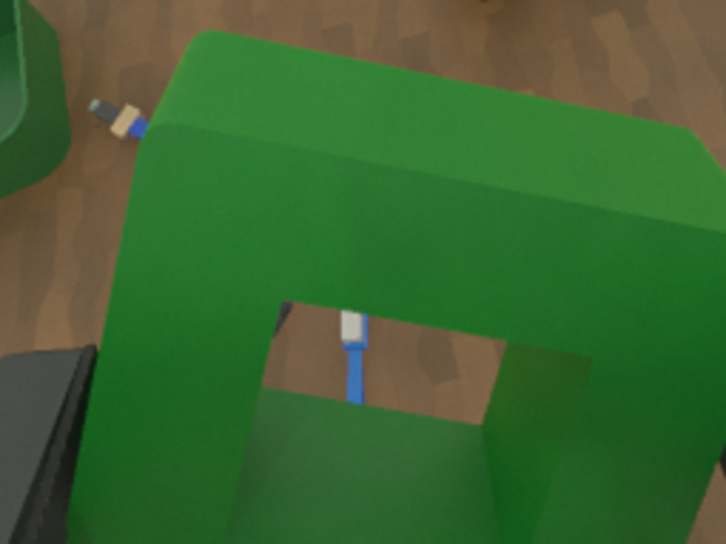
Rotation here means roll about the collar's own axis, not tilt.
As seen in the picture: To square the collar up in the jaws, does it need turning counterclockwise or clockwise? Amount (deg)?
16.0° counterclockwise
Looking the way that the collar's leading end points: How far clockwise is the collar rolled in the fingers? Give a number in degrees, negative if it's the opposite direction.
16.0
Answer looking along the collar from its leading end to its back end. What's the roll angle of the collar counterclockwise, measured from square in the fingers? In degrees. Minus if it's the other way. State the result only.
16.0
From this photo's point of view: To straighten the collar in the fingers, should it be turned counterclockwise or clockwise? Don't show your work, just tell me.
Counterclockwise
